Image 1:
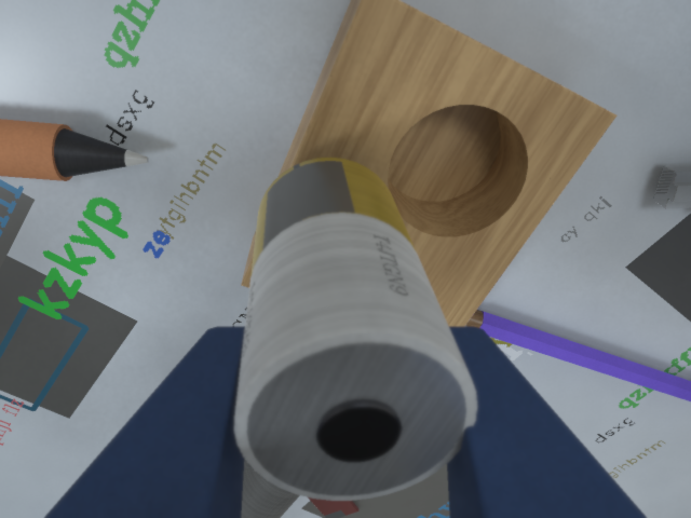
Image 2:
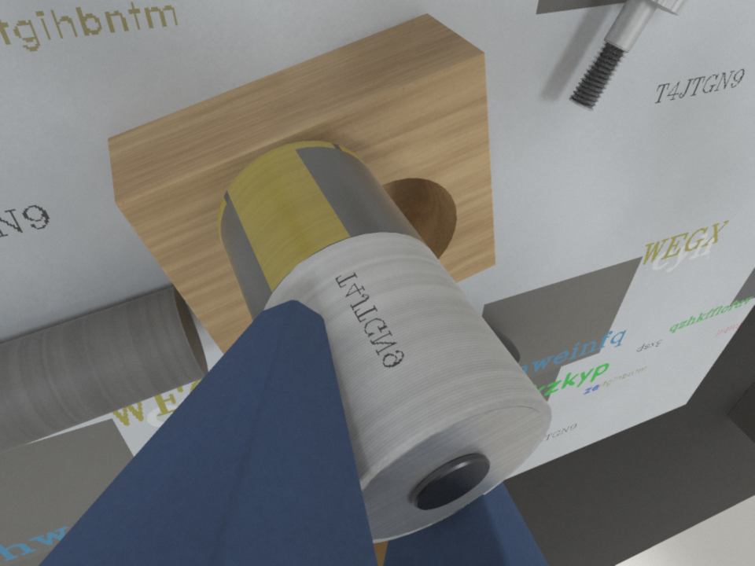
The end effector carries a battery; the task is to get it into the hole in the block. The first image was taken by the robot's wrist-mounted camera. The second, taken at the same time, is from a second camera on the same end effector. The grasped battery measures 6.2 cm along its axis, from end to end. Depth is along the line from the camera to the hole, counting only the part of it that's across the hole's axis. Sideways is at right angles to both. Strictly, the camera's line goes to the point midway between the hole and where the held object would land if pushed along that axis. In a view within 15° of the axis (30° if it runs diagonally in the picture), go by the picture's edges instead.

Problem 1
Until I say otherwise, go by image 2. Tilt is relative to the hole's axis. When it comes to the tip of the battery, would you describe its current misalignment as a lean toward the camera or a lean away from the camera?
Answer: Toward

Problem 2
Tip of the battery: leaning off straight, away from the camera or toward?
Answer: Toward

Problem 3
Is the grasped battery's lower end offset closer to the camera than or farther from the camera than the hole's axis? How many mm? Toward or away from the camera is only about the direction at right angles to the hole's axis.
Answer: closer, 29.3 mm

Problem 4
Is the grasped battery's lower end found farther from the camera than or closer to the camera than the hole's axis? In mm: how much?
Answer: closer, 29.3 mm

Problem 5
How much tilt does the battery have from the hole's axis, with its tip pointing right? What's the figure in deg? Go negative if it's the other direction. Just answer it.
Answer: -0.8
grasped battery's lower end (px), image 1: (327, 223)
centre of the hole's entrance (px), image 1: (457, 175)
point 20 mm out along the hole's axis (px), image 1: (479, 210)
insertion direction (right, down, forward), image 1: [-0.04, -0.52, 0.86]
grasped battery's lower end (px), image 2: (299, 213)
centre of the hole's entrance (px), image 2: (396, 238)
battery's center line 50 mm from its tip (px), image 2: (411, 411)
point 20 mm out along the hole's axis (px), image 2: (431, 288)
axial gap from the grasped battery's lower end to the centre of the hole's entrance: 8.5 mm
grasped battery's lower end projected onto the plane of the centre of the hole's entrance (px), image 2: (288, 191)
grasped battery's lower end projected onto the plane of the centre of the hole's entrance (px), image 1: (327, 207)

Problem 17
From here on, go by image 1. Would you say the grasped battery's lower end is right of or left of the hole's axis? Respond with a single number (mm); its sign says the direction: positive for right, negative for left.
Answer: -33.1

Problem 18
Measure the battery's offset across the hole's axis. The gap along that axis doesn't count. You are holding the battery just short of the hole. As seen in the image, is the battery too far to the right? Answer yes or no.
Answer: No
